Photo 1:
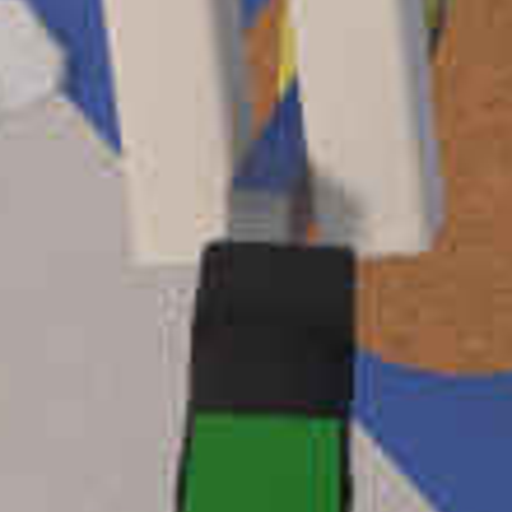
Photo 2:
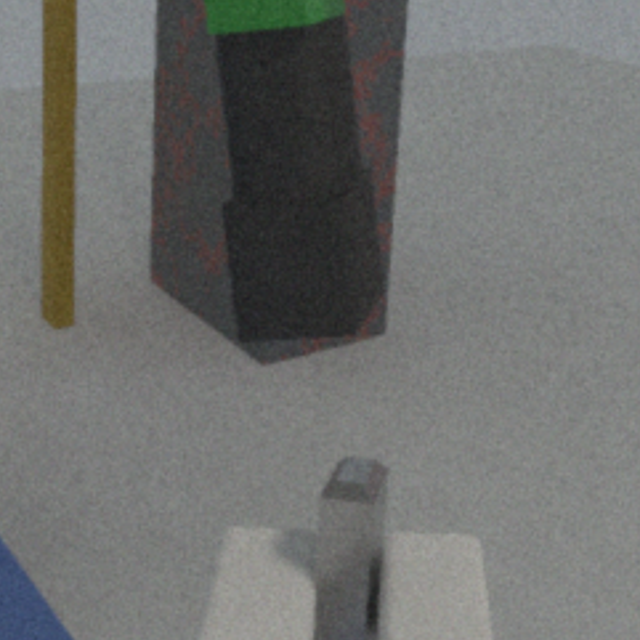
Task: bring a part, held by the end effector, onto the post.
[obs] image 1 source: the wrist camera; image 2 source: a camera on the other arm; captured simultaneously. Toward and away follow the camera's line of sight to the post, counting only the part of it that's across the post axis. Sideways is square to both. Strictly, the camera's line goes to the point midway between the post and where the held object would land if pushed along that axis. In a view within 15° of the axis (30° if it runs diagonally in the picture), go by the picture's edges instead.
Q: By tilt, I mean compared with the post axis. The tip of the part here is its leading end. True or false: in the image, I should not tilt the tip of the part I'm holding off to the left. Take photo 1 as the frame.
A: True

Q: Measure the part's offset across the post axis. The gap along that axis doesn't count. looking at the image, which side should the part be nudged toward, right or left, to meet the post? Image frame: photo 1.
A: left
